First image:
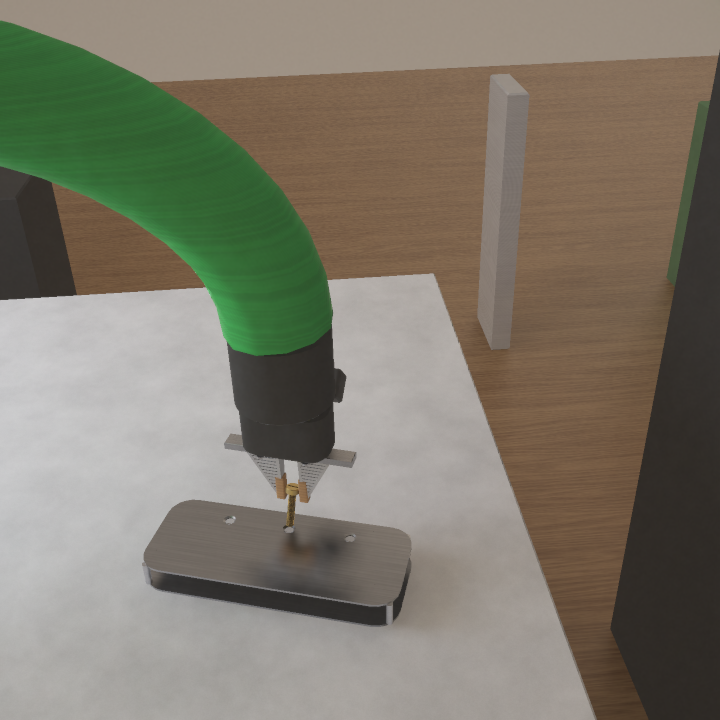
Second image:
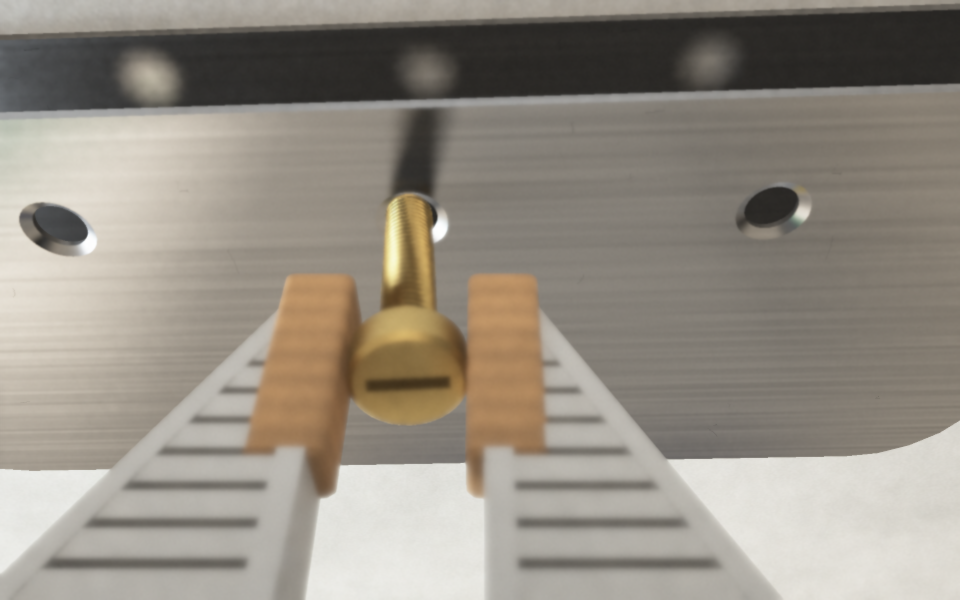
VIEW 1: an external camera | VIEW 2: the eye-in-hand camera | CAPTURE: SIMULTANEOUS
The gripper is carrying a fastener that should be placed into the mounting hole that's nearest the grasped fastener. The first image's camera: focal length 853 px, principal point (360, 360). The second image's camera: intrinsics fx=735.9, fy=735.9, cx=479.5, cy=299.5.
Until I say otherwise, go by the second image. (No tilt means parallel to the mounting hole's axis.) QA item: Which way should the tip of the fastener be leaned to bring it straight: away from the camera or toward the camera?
The tip should be leaned 12° toward the camera.
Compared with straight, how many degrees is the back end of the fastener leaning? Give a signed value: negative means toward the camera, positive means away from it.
-12°
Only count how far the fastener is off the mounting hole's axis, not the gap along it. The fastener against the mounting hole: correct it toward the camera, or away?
away
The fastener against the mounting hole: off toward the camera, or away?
toward the camera
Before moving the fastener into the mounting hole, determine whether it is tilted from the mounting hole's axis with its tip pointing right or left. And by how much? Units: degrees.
3 degrees left
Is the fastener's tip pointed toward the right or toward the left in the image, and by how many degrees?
Toward the left, 3°
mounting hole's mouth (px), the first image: (288, 528)
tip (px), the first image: (289, 524)
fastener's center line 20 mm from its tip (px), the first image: (291, 502)
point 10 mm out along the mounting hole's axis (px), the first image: (288, 518)
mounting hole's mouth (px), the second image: (411, 221)
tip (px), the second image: (409, 213)
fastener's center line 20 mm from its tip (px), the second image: (408, 299)
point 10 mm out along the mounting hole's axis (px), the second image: (406, 273)
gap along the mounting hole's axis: 1.6 mm
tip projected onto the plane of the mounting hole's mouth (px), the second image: (410, 205)
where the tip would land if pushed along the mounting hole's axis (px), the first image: (290, 526)
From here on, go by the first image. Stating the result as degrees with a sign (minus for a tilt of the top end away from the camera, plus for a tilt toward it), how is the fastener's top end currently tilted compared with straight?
-9°
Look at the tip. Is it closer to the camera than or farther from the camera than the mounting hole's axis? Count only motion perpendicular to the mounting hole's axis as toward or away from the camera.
farther
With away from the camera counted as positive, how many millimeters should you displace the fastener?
-2.5 mm
